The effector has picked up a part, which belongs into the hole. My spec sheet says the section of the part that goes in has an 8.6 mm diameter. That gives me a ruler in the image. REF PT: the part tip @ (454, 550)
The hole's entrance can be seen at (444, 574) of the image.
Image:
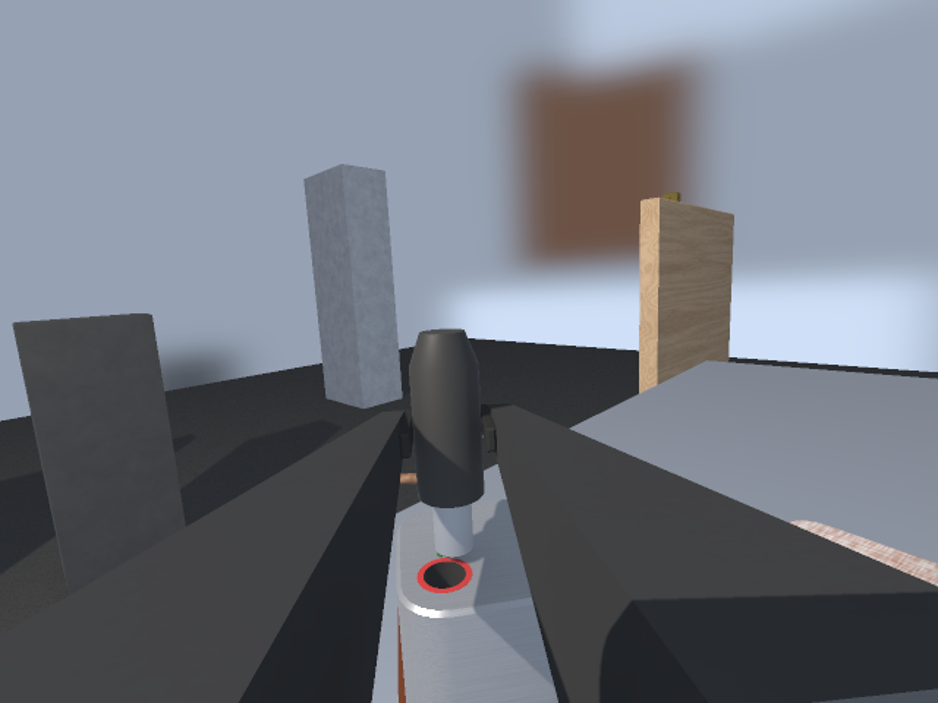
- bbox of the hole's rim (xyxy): [423, 561, 466, 588]
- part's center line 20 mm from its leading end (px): (449, 465)
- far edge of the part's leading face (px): (454, 543)
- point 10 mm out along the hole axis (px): (441, 530)
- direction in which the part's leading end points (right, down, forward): [0.05, 0.99, 0.16]
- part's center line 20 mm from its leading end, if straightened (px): (449, 465)
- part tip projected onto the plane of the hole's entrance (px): (455, 558)
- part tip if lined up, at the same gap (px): (444, 566)
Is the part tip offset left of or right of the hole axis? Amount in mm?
2.5 mm right
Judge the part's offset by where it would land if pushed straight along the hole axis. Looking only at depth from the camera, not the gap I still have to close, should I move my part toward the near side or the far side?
Toward the near side.
